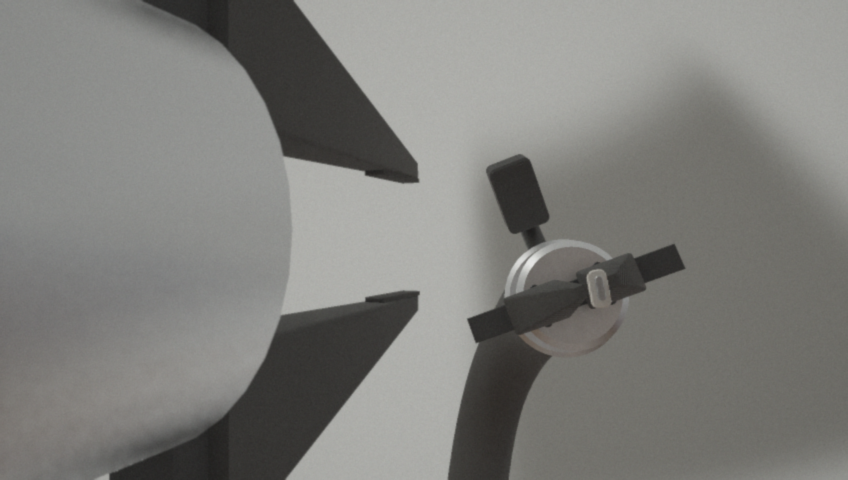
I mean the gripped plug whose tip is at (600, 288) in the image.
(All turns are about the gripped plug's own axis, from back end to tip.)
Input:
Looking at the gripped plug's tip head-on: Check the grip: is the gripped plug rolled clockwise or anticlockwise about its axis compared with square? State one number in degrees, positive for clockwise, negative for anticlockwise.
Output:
11.2
